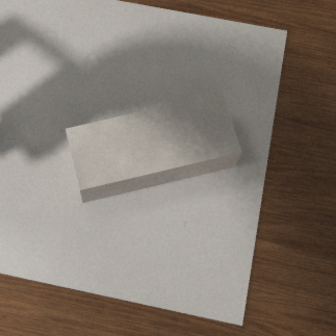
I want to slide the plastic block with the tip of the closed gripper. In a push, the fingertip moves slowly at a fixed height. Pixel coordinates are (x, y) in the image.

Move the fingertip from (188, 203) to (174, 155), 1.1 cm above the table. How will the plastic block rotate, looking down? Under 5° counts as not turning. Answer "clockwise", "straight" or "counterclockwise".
counterclockwise
